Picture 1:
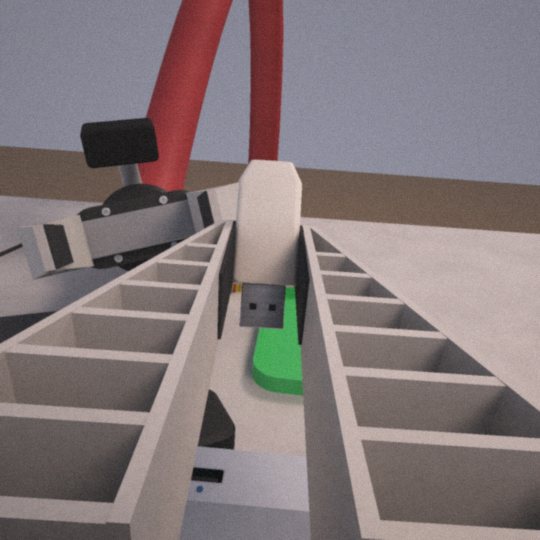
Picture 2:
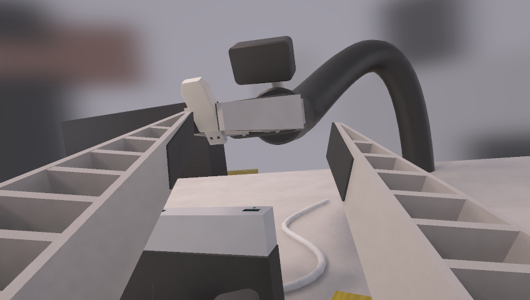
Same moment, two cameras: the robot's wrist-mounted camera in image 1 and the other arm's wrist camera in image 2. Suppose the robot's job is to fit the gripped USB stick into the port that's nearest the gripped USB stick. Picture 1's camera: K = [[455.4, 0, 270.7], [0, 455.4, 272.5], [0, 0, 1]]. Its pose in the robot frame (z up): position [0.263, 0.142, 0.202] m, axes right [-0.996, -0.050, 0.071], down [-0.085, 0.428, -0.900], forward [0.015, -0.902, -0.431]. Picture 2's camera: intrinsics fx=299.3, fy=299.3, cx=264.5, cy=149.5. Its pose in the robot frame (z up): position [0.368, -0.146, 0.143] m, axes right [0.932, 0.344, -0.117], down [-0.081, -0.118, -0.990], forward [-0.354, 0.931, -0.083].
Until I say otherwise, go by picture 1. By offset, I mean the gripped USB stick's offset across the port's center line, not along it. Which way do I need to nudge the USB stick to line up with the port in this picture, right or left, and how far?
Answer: Left, 15.1 mm
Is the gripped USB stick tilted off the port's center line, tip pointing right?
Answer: no
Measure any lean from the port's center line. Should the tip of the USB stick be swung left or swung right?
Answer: It should be swung right.
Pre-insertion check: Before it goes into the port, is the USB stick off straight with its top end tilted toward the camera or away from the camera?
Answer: Its top end is tilted 32° away from the camera.
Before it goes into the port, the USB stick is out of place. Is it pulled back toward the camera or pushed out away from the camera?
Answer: Pushed out
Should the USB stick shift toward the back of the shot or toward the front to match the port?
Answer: Toward the front
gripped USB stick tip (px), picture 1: (261, 328)
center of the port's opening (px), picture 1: (202, 474)
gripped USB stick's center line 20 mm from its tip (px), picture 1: (265, 256)
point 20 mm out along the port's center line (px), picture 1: (203, 425)
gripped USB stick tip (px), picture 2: (219, 142)
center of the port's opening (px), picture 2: (251, 210)
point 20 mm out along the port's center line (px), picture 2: (247, 182)
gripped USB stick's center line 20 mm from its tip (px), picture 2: (208, 118)
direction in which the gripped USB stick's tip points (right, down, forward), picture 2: [0.26, 0.77, 0.58]
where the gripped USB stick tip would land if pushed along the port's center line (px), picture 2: (228, 213)
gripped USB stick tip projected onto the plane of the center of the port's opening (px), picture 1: (251, 459)
